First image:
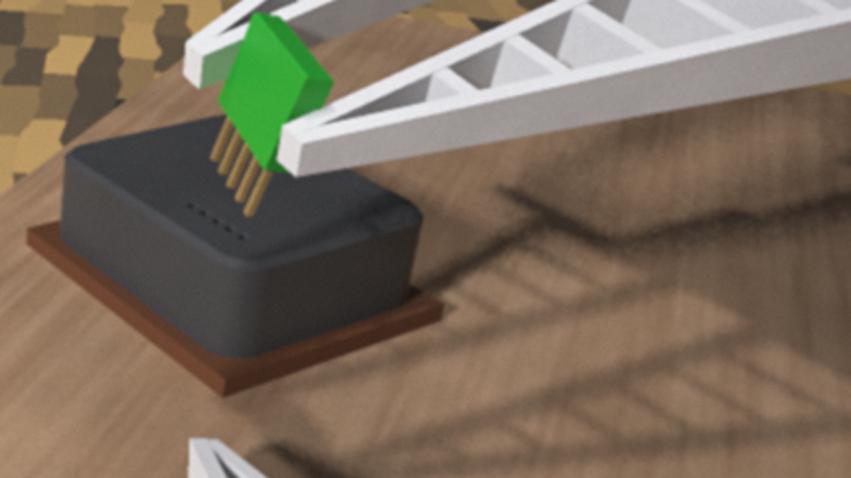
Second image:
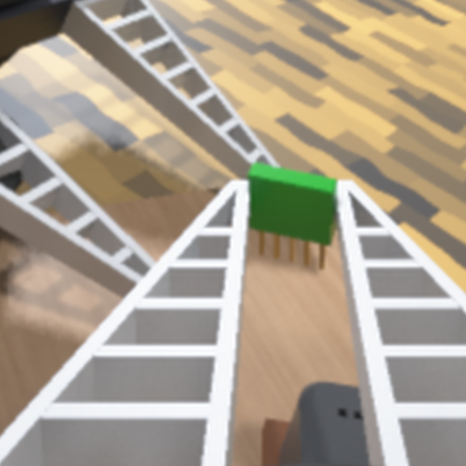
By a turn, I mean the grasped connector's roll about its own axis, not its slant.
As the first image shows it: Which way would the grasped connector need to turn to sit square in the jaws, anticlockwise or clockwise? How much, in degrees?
anticlockwise, 17 deg
